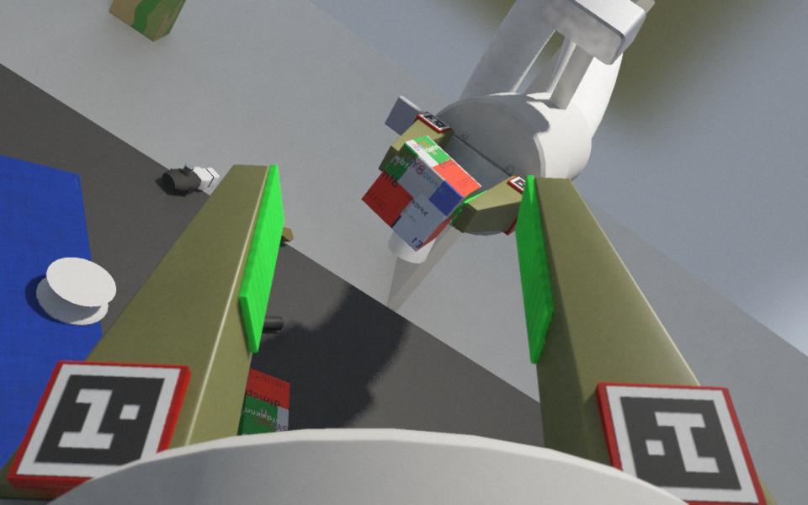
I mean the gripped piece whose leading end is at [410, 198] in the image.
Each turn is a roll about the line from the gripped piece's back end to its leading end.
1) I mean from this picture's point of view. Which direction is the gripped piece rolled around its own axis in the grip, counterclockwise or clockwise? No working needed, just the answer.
Clockwise
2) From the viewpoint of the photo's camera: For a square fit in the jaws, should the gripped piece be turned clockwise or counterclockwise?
Counterclockwise
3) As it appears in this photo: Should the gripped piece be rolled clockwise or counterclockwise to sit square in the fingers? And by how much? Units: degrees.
8° counterclockwise
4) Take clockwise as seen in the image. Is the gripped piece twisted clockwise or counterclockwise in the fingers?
Clockwise
